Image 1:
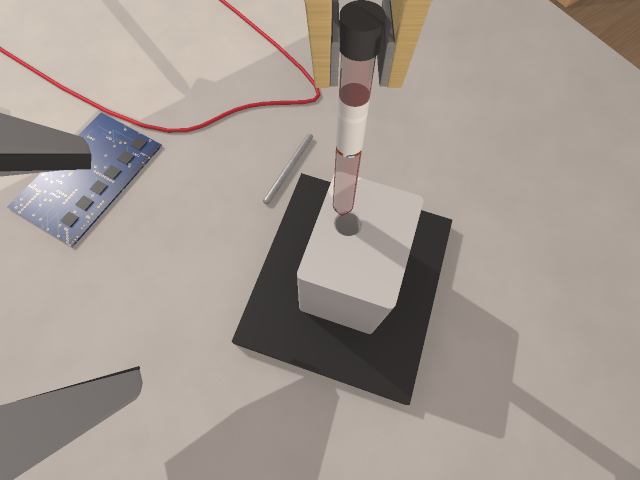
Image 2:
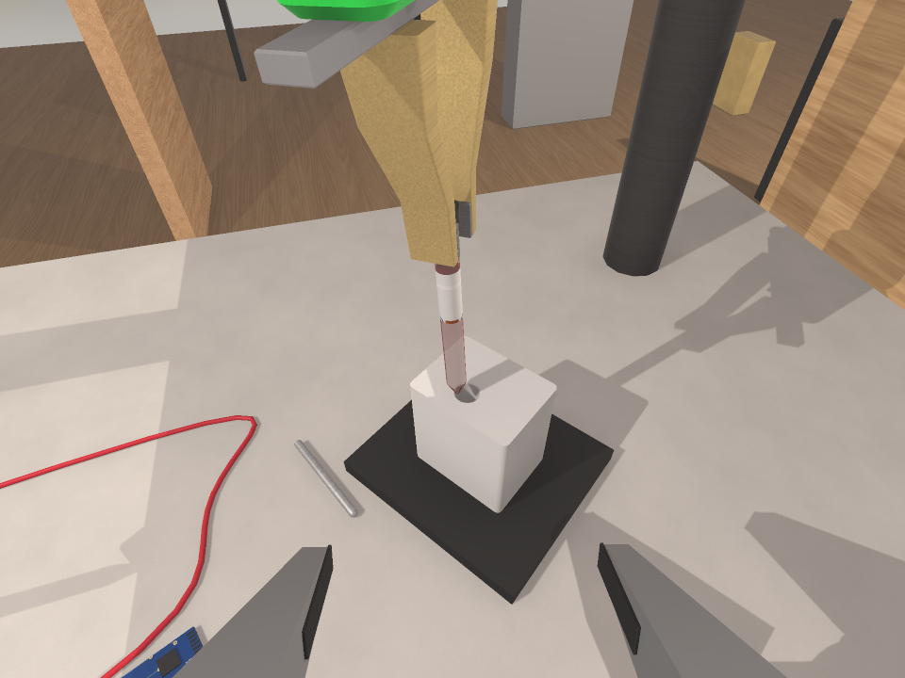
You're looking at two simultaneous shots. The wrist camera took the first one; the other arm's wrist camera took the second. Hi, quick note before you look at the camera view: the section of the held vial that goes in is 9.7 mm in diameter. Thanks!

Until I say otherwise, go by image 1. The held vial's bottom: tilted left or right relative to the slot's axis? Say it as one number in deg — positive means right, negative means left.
2
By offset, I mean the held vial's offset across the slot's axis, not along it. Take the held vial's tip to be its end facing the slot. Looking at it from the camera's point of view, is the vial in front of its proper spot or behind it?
behind
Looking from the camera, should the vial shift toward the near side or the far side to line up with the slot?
Near side
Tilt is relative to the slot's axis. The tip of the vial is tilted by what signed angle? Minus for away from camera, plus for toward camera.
+2°
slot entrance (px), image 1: (348, 223)
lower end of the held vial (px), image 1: (342, 213)
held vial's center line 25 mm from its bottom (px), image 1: (345, 185)
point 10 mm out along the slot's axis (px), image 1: (350, 214)
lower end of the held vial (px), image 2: (457, 391)
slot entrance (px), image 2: (467, 392)
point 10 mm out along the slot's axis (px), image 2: (467, 379)
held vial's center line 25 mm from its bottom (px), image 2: (454, 357)
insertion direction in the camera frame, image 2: [0.01, 0.71, 0.70]
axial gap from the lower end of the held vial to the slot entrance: 2 mm
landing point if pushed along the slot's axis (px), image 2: (457, 394)
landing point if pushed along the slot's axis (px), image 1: (341, 215)
